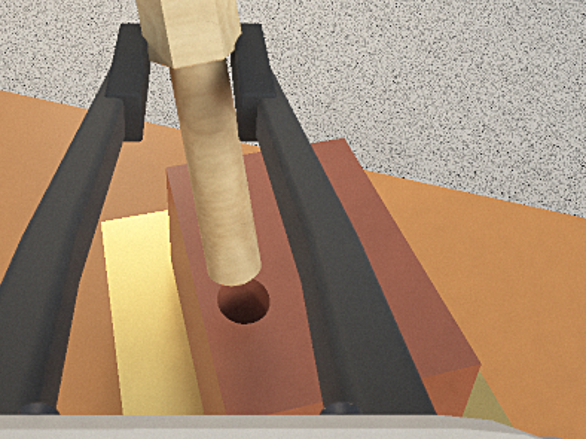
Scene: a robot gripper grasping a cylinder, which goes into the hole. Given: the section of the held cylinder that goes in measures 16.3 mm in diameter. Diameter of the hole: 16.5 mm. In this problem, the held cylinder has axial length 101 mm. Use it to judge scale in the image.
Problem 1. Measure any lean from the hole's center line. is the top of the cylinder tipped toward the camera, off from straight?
no

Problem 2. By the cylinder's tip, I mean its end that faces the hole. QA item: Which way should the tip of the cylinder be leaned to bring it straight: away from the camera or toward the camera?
The tip should be leaned 17° away from the camera.

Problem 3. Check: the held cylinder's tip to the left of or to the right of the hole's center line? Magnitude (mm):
left, 3 mm

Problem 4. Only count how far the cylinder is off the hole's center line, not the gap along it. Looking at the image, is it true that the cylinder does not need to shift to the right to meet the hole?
No

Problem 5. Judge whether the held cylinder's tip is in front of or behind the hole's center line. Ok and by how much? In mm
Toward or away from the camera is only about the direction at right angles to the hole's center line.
in front, 1 mm

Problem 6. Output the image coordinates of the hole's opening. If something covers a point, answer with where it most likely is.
(243, 299)

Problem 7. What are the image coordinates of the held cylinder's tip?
(235, 271)

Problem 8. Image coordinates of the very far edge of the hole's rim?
(243, 276)

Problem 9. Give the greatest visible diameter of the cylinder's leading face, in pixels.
45 px

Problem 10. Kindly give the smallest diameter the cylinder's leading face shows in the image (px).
28 px

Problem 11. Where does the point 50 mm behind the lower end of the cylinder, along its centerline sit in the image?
(207, 117)

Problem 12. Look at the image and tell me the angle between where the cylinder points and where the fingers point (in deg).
103°

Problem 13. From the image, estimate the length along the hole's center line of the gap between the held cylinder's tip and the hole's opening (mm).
14 mm

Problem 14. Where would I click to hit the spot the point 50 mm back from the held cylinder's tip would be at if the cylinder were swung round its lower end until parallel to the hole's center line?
(237, 146)

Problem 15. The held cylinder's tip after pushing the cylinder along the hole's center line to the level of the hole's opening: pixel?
(234, 300)

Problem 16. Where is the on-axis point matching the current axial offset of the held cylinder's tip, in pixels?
(244, 270)
